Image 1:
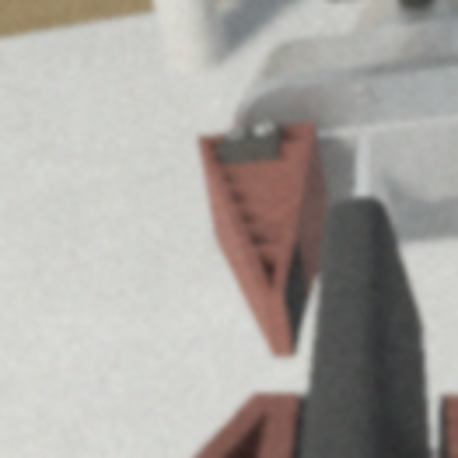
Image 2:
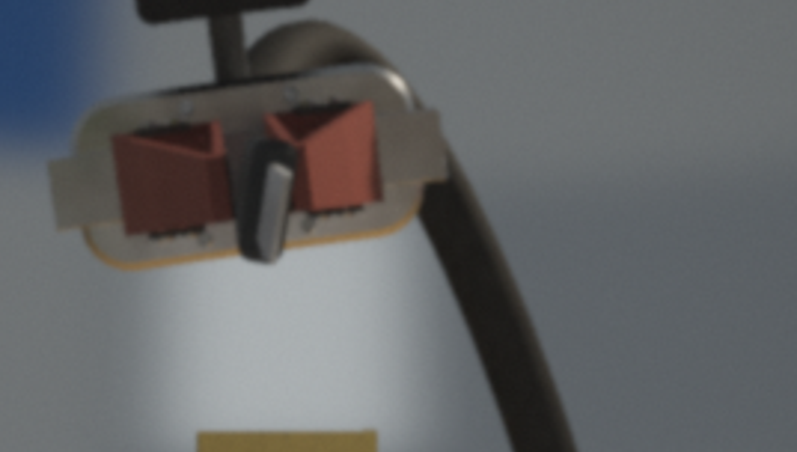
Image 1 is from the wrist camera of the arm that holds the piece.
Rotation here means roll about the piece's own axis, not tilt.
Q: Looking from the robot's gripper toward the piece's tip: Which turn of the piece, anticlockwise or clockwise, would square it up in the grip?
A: clockwise
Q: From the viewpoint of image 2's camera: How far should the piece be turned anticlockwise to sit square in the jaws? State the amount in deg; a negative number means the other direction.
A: +17
